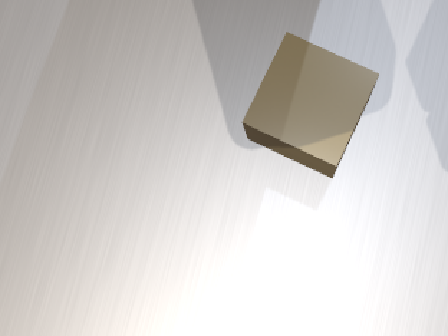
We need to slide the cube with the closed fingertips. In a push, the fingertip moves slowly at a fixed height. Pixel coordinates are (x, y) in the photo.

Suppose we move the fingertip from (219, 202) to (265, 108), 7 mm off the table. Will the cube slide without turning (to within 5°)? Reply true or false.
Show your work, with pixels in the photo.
In the photo, it goes mostly up.
The center of mass is at (310, 108).
The push's line passes left of the center of mass.
Pushing up, left of the center of mass, turns it clockwise.
Answer: false
